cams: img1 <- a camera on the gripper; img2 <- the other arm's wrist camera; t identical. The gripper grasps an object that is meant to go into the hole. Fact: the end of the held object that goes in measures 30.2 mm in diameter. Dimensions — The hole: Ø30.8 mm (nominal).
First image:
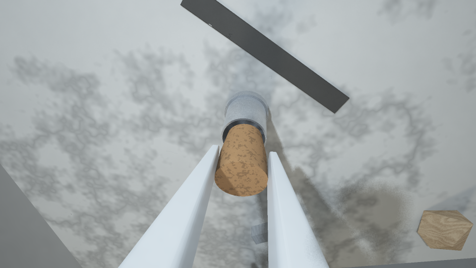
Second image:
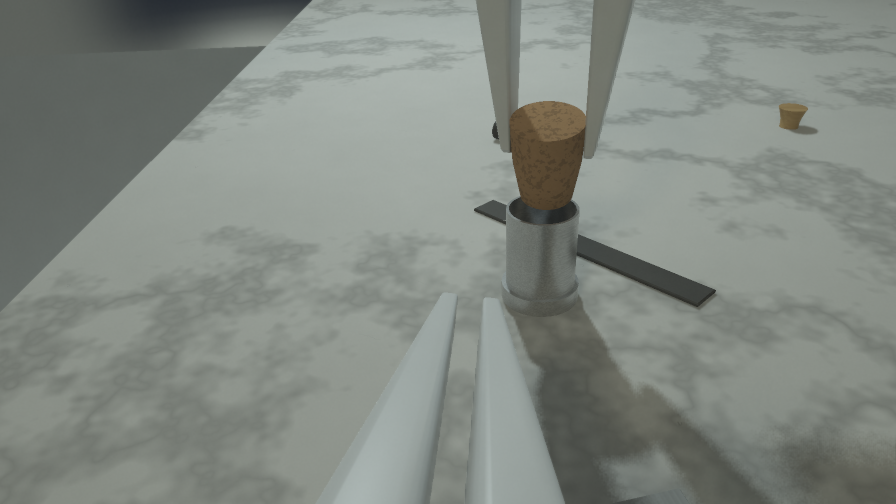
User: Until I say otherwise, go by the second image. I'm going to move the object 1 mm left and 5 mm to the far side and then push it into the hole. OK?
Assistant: No. That move goes the wrong way. Tilt the object's back end 12° to the far side, pivoting on its leading end. Shift the object 1 mm left and 5 mm to the near side. Then slide it straight in.
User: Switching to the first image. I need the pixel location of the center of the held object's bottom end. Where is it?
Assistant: (244, 137)
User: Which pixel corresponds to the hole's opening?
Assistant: (243, 138)
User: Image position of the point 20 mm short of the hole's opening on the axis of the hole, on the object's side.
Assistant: (241, 154)
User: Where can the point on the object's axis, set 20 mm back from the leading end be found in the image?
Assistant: (242, 158)
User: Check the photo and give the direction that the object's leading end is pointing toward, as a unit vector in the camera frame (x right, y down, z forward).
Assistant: [0.07, -0.66, 0.74]
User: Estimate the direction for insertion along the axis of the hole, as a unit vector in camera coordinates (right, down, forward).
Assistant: [0.08, -0.50, 0.86]
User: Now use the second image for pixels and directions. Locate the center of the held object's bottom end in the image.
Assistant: (546, 193)
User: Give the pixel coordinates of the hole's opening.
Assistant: (542, 208)
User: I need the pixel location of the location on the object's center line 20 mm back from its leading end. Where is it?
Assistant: (547, 156)
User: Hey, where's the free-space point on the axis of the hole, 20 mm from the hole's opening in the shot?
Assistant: (544, 167)
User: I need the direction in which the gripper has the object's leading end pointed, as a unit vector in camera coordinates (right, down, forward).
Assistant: [0.08, 0.73, 0.68]
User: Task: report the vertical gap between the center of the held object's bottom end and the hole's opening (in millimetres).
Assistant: 5
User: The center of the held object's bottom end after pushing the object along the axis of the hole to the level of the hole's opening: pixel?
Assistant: (545, 204)
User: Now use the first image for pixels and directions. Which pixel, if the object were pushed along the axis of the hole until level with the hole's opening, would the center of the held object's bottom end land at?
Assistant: (245, 133)
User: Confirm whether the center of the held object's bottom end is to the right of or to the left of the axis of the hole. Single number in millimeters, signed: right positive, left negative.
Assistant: 1
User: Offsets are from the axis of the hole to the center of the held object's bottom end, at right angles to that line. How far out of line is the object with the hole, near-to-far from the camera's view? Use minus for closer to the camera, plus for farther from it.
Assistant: -5 mm
